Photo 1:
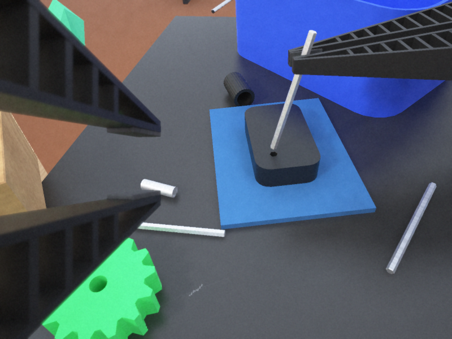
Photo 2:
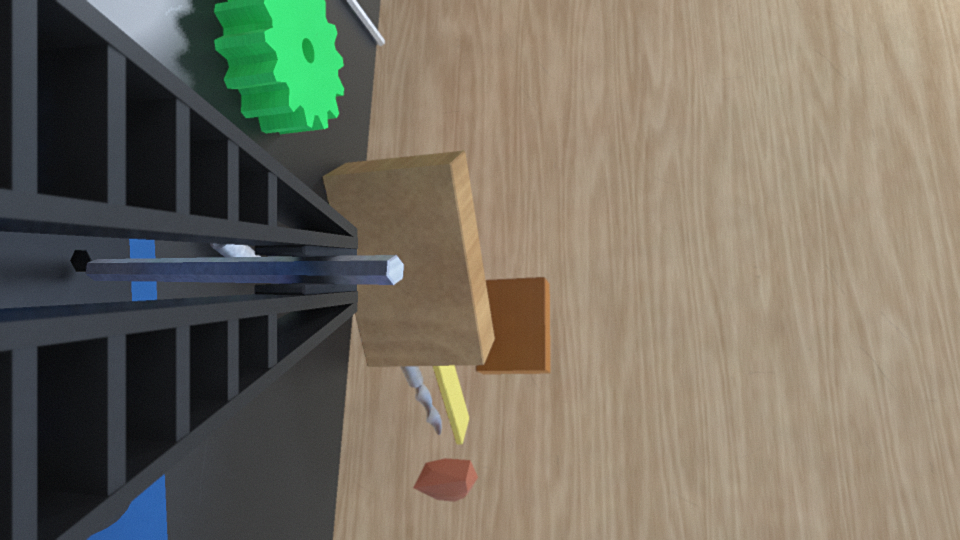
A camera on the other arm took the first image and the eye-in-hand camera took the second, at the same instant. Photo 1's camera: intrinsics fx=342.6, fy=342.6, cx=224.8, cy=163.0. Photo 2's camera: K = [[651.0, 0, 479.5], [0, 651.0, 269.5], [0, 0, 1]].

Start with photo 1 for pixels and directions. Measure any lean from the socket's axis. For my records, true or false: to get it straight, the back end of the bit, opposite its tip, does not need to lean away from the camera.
True
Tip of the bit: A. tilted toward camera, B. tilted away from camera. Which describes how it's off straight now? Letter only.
A
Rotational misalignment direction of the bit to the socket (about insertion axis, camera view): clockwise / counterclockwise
counterclockwise
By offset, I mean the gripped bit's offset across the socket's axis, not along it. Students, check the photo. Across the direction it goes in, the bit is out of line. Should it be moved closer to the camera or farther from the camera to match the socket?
Closer
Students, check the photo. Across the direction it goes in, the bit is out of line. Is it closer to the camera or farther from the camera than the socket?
Farther
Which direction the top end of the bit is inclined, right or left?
It is inclined to the right.
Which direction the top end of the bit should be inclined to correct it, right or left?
It should be inclined to the left.
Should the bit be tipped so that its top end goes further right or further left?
left
